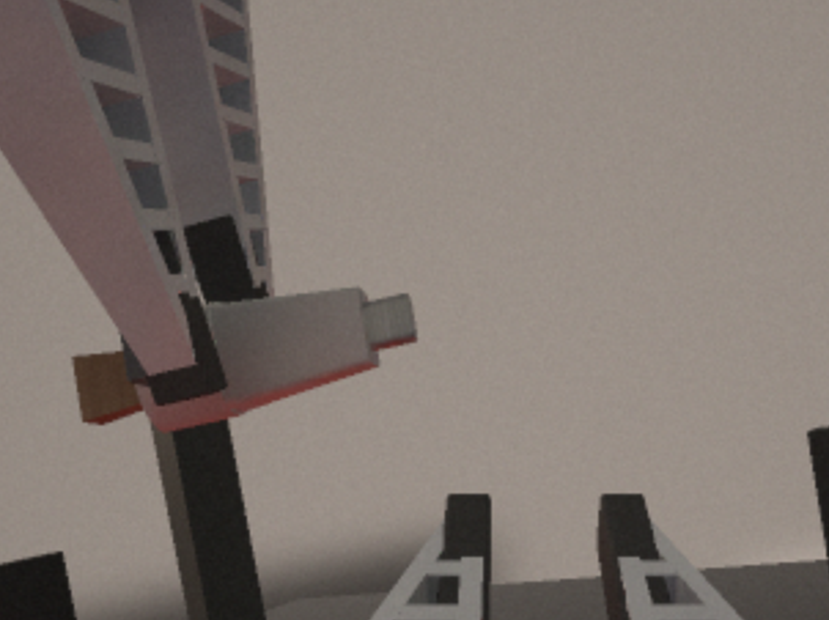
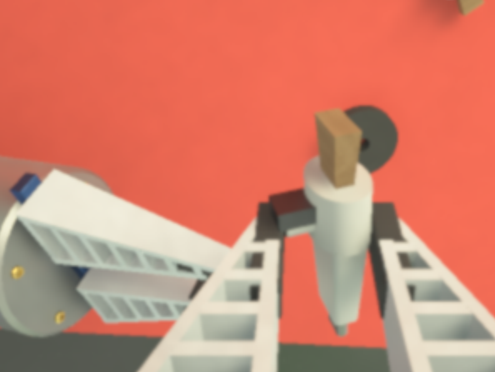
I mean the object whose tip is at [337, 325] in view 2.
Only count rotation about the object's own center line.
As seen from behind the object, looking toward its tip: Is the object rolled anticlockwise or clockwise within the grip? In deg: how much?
Anticlockwise, 18.1°
